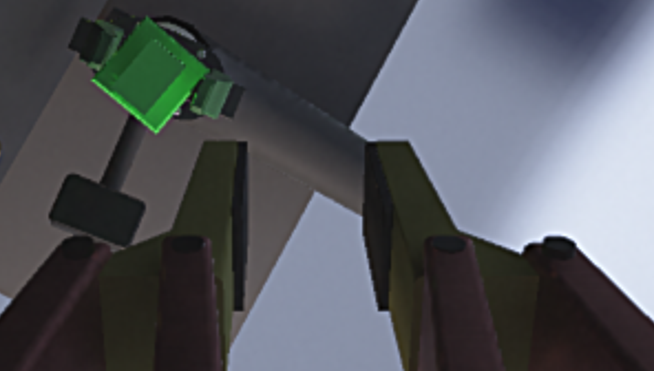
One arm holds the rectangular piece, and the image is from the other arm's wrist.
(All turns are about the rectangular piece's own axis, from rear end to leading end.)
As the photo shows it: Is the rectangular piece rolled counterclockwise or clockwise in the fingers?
clockwise
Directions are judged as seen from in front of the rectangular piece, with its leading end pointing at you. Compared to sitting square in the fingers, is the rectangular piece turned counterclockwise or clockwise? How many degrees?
16.8° clockwise
